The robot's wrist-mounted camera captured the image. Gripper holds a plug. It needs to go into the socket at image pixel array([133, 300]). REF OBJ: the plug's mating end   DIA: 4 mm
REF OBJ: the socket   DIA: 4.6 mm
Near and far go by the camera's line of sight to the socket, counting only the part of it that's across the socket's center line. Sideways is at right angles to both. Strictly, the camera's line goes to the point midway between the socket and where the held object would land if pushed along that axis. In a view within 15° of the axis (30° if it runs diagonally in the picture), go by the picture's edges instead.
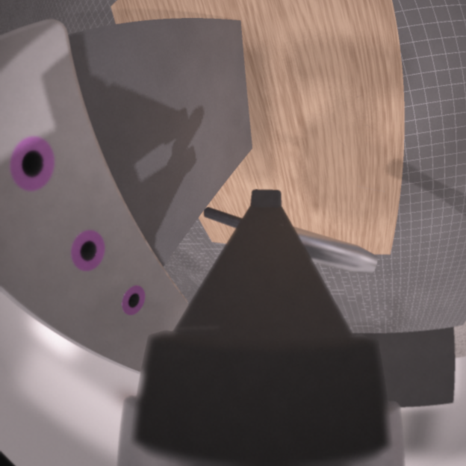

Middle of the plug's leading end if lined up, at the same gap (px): (138, 303)
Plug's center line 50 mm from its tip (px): (346, 256)
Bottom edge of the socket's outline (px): (132, 307)
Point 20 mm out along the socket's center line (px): (193, 331)
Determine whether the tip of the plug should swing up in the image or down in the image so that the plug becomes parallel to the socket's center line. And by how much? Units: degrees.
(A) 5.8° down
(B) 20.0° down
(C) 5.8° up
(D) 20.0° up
A
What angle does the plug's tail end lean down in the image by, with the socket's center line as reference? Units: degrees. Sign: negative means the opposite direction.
5.8
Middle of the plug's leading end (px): (205, 211)
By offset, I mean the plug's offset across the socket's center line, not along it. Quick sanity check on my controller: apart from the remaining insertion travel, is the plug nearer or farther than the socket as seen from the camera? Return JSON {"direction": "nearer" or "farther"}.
{"direction": "farther"}
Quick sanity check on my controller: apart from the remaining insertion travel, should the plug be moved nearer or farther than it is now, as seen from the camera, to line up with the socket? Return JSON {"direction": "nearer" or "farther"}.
{"direction": "nearer"}
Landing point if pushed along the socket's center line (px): (201, 210)
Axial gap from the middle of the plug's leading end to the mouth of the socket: 2 mm
